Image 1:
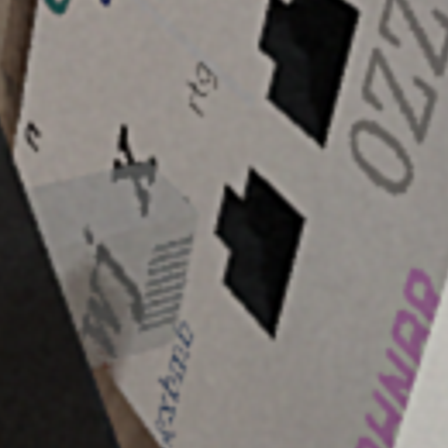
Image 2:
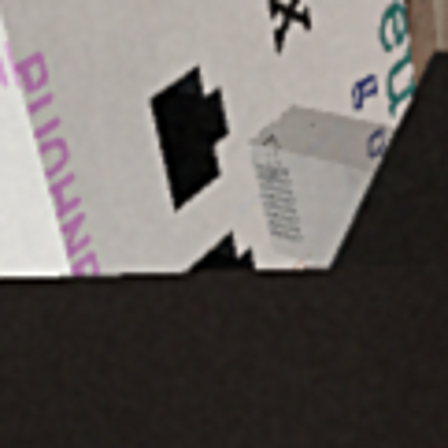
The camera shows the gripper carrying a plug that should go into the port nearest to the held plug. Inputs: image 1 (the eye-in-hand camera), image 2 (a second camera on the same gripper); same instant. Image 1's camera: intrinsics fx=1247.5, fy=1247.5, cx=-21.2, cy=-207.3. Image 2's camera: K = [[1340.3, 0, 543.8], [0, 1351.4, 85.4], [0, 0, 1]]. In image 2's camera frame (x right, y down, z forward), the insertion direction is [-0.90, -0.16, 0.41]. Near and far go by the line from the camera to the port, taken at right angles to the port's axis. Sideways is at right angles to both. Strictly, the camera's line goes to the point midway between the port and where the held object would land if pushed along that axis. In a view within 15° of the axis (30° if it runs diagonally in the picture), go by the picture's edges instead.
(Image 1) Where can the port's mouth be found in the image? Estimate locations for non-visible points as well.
[261, 252]
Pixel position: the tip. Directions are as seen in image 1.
[163, 249]
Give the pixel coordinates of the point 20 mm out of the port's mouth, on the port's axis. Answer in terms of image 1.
[46, 308]
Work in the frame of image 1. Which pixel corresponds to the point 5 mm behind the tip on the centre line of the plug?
[109, 264]
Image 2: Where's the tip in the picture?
[280, 178]
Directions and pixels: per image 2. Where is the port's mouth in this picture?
[186, 138]
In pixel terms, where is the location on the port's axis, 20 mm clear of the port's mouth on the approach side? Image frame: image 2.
[370, 179]
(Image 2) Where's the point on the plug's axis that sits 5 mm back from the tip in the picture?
[326, 189]
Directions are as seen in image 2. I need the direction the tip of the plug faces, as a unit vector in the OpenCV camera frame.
[-0.89, -0.17, 0.43]
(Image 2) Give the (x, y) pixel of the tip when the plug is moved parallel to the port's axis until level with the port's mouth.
[194, 158]
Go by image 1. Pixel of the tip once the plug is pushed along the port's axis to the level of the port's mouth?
[264, 224]
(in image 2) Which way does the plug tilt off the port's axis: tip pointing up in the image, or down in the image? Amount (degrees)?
Up, 1°
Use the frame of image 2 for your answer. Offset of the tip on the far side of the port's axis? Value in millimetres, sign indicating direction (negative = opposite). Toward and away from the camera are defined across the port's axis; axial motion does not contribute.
2
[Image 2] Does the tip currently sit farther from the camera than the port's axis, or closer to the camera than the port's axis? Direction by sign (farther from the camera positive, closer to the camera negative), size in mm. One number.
2
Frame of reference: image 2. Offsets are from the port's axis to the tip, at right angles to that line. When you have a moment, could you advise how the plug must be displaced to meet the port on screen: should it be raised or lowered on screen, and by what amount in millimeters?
Raised, 2 mm
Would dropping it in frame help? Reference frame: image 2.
No
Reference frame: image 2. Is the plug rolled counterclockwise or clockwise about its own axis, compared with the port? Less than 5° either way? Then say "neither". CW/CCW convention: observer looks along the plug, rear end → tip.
neither
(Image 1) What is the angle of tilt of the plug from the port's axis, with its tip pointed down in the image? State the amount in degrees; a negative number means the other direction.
-1
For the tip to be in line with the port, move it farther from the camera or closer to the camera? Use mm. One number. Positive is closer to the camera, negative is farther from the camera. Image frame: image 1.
-1
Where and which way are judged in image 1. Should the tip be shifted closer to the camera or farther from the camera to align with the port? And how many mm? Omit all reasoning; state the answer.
Farther, 1 mm
